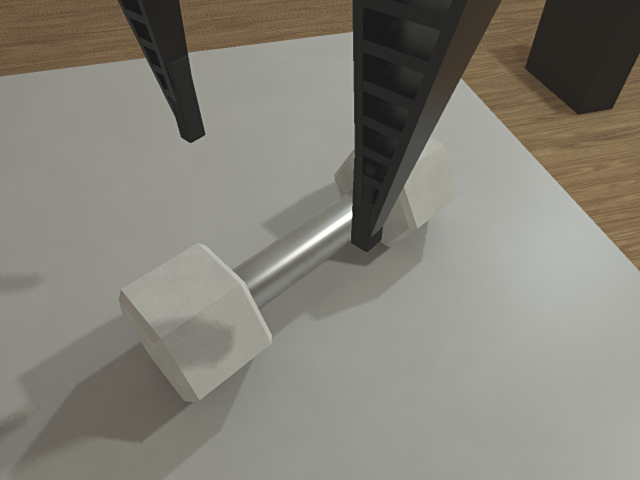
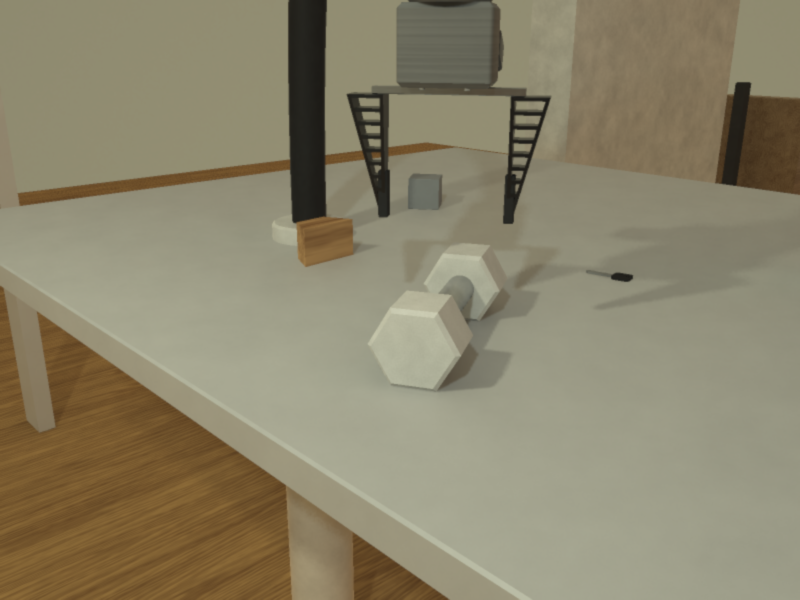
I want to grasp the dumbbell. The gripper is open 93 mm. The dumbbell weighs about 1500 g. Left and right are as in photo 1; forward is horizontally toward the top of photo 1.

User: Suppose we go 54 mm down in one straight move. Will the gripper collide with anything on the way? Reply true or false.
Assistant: false
